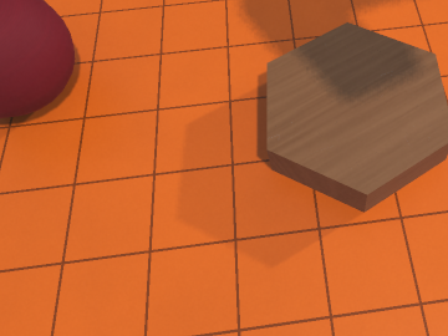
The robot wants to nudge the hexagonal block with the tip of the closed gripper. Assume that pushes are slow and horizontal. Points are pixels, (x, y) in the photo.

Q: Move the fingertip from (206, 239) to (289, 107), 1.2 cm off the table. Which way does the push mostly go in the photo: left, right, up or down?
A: up

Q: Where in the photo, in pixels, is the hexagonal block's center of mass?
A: (355, 110)

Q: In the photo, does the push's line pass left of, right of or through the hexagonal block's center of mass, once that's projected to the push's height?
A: Left of it

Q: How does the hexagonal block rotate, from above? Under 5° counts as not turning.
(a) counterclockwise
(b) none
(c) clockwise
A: c
